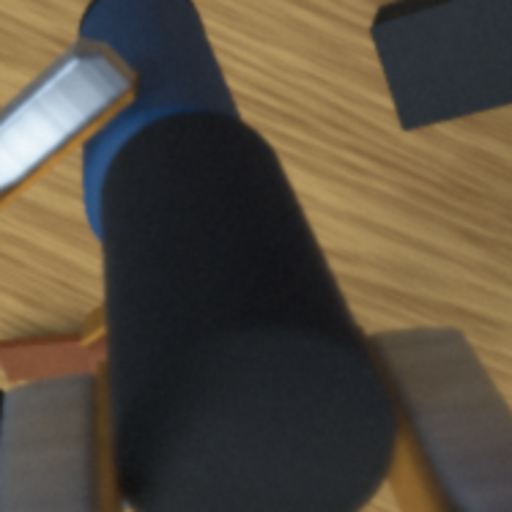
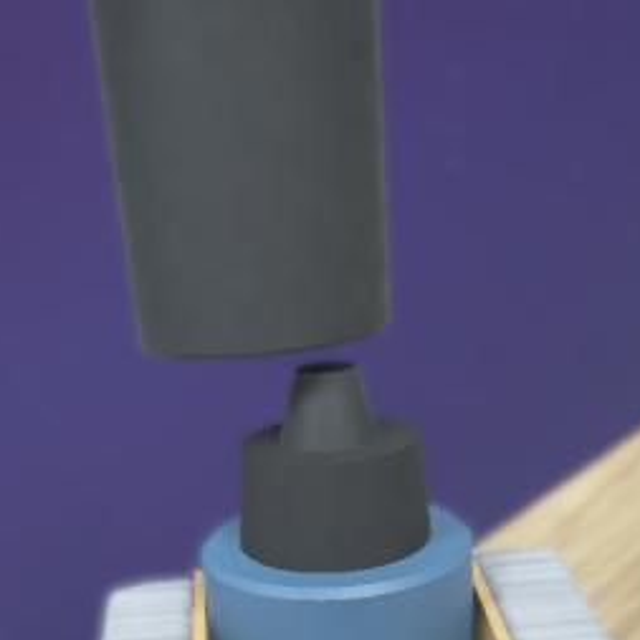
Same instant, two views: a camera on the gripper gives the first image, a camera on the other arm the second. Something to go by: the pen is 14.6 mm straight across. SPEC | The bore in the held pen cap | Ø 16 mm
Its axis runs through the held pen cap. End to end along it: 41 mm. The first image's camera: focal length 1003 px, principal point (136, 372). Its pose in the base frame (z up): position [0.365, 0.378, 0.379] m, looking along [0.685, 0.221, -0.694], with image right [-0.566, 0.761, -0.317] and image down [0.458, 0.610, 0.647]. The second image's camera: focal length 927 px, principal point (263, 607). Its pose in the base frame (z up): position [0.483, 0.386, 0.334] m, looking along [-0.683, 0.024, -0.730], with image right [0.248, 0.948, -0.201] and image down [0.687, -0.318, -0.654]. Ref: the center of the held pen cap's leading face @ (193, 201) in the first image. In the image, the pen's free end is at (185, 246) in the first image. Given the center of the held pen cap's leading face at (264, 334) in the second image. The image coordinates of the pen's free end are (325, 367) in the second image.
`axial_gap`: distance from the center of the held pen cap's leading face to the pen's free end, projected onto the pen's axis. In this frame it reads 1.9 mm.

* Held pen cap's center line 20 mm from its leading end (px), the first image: (217, 298)
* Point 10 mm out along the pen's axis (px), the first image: (195, 293)
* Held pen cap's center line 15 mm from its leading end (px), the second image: (243, 106)
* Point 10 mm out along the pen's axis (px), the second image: (316, 214)
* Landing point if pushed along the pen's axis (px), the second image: (266, 361)
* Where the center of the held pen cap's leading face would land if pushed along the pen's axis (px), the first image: (191, 193)

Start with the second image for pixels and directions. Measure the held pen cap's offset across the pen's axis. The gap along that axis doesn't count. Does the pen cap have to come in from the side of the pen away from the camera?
Yes

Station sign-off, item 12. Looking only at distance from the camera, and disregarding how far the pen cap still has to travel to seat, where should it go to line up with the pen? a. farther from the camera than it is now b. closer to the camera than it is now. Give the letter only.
b

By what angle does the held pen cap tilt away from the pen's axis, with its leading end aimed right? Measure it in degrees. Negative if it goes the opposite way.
1

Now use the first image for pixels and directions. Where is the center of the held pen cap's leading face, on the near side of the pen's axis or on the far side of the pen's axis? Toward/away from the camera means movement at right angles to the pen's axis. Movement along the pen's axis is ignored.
Near side

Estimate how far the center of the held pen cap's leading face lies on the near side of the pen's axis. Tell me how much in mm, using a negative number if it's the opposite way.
6

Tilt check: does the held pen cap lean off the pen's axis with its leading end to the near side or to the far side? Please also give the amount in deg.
1° to the far side

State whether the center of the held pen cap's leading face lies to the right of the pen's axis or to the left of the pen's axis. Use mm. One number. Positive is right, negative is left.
2

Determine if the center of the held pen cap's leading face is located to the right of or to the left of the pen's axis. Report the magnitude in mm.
2 mm right
